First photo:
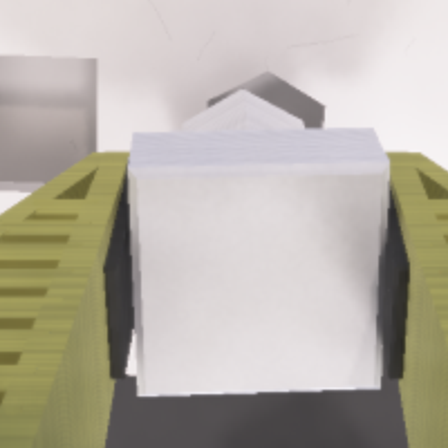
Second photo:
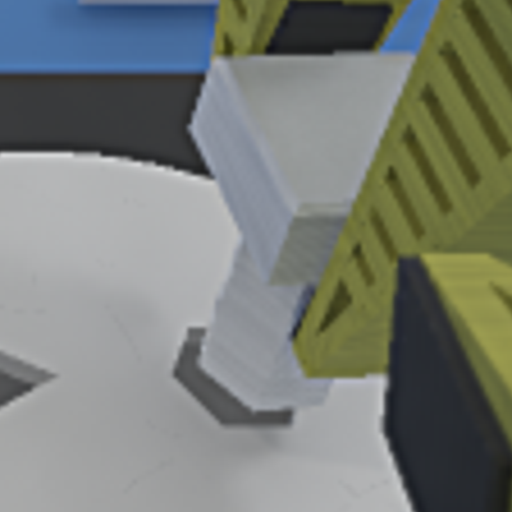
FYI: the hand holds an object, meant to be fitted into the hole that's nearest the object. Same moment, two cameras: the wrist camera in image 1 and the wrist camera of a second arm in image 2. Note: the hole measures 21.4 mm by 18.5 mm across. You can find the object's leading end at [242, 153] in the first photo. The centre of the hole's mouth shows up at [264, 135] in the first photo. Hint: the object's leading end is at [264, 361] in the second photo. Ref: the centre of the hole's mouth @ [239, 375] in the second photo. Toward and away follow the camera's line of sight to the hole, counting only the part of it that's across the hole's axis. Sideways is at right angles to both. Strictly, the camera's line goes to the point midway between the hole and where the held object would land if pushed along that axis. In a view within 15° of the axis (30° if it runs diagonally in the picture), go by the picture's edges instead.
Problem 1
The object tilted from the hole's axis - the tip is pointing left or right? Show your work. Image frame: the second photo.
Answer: Tip at [264, 361]
30 mm back along its center line: [327, 205]
If it were straight, that would be at [340, 210]
The difference has a component of 14.5 px left
At about 7.81 px/mm, that's 14.5 / 7.81 = 1.9 mm
Its rear end leans asin(1.9 / 30) = 4° that way, so its tip points right
=> Right

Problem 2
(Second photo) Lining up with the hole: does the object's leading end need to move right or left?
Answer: Left

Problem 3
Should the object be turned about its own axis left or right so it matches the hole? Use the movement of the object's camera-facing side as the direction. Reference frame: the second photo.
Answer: Left

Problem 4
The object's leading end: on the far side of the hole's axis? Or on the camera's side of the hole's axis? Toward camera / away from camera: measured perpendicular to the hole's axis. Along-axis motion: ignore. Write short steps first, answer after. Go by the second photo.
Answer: The second photo: tip at [264, 361], hole at [239, 375]
The first photo: tip at [242, 153], hole at [264, 135]
Let g be the gap along the axis, d the offset away from the second photo's camera, and s the offset to the right in the second photo
s ≈ 2.2 mm
In the second photo it looks 3.3 mm out along the axis: 0.72 g + 0.7 d = 3.3
In the first photo it looks -3.5 mm across the axis (right is positive): 0.73 d - 0.68 s = -3.5
Solving: g = 7.3 mm, d = -2.7 mm
=> Camera's side
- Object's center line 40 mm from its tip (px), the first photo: [258, 271]
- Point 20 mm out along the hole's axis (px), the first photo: [268, 188]
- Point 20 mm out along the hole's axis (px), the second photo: [286, 281]
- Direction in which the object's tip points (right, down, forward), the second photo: [-0.17, 0.72, 0.67]
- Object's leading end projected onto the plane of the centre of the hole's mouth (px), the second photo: [248, 394]
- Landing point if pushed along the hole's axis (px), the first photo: [242, 135]

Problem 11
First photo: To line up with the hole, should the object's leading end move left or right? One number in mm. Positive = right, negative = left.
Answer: 3.5

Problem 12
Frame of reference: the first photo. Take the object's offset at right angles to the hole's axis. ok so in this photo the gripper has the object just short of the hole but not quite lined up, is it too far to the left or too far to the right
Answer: too far to the left
